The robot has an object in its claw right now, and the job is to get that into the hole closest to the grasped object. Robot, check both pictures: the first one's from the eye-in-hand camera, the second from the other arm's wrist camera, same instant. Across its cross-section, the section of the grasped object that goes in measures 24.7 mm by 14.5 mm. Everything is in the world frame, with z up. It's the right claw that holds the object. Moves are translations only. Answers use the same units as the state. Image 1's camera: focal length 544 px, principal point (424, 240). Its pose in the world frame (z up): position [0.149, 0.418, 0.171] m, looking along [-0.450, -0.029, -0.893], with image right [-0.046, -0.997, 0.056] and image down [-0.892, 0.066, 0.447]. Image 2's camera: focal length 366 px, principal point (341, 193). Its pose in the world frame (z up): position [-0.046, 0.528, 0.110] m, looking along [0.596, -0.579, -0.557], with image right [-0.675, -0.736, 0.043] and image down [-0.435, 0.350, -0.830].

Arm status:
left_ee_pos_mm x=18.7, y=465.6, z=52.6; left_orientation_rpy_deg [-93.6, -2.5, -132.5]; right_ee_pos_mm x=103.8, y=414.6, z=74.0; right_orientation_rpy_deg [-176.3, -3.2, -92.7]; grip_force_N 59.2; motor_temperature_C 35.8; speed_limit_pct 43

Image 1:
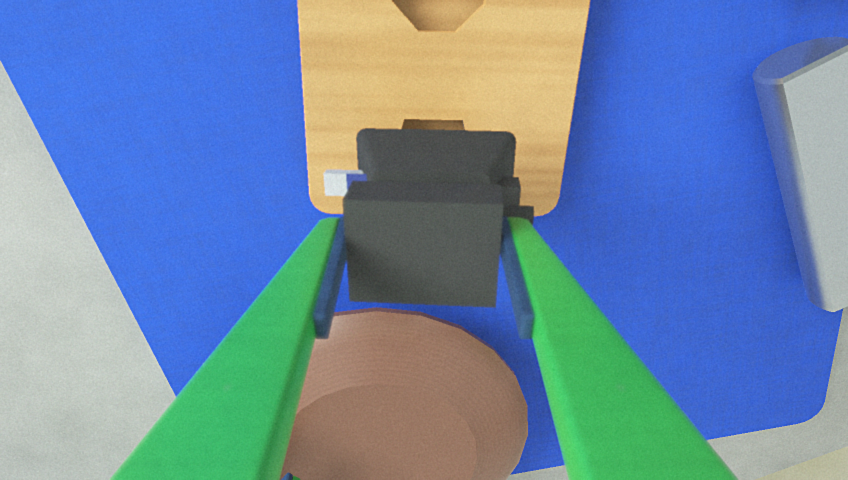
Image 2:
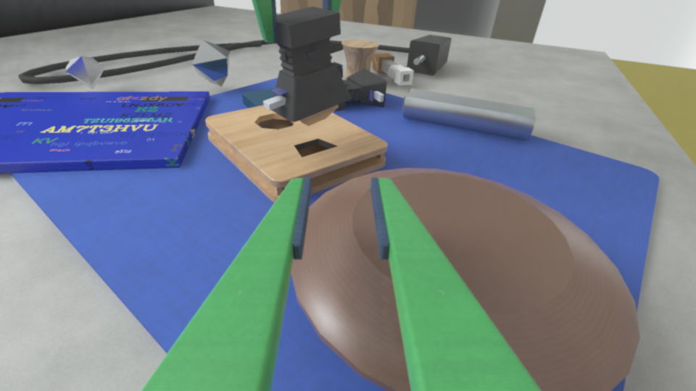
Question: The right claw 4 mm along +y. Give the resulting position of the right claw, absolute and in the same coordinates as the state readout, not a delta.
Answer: x=103.8, y=418.6, z=74.0
